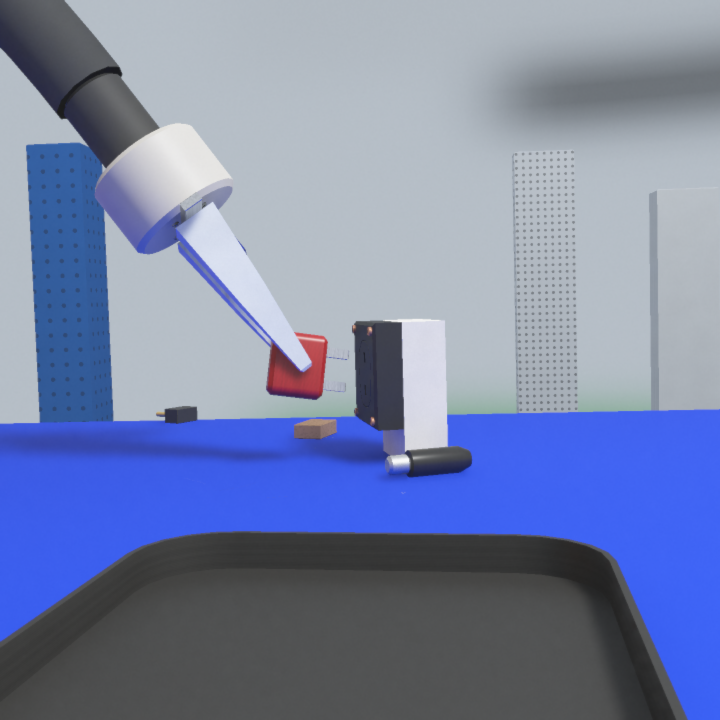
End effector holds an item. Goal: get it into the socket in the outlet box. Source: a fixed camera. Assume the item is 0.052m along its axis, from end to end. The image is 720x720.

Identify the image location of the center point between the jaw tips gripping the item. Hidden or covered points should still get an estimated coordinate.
[305, 370]
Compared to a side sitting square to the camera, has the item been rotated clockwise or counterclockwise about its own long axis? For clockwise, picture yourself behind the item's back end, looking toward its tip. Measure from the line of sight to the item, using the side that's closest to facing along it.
counterclockwise
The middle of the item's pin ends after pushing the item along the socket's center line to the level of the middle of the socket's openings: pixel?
[364, 370]
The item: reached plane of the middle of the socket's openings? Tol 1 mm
no
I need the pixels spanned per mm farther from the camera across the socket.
0.3
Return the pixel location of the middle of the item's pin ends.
[346, 371]
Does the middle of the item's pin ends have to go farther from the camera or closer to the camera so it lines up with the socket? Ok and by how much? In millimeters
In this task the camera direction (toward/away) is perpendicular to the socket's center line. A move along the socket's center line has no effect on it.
Unclear from this view: somewhere between 12.0 mm closer and 2.0 mm farther. I'd look again from closer, or from another side.
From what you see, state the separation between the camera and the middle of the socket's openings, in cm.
61.1 cm
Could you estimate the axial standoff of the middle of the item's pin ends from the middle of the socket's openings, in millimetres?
12.2 mm
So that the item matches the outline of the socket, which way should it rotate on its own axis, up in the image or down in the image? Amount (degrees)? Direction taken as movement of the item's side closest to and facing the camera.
down, 10 degrees
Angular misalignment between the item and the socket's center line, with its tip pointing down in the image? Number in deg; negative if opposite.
9
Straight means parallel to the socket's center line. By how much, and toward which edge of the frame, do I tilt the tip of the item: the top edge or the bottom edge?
9° toward the top edge
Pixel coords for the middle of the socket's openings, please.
[364, 373]
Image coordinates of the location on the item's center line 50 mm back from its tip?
[273, 362]
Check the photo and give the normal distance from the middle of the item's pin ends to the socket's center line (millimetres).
2.3 mm
